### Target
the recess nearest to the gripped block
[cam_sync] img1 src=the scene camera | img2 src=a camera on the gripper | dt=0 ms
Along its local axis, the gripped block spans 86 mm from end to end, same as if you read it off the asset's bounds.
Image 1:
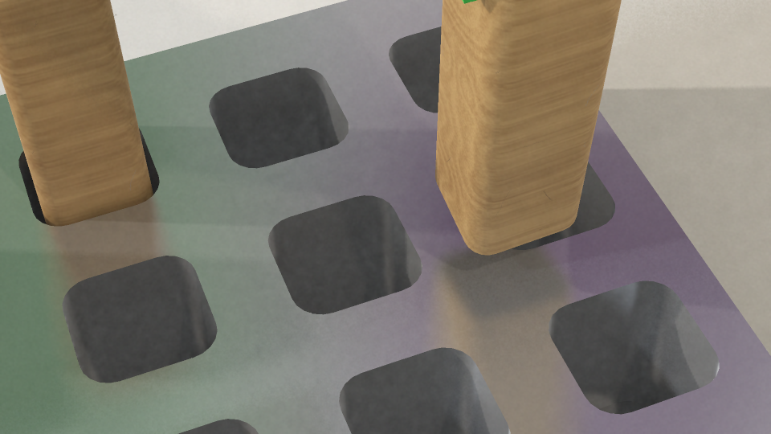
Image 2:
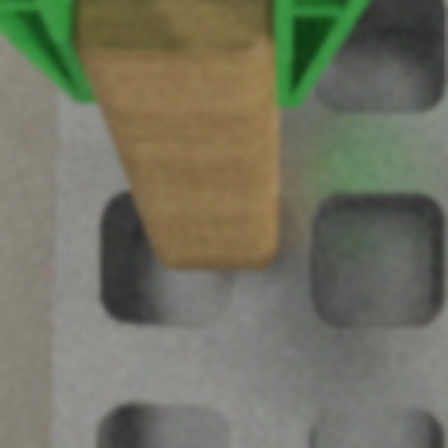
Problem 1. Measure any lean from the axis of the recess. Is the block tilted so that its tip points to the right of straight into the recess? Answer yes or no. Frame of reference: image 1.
no

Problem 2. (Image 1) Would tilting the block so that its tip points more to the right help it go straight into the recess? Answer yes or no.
yes

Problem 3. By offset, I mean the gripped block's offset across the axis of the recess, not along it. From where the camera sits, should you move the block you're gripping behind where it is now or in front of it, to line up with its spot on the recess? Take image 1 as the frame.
Behind

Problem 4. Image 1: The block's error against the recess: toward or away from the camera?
Toward

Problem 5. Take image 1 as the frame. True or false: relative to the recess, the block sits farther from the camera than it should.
False

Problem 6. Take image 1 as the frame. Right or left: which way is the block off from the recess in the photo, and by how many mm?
Left, 5.5 mm

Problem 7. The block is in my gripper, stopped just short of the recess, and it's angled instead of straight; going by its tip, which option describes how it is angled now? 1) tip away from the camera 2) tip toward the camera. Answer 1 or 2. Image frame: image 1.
1
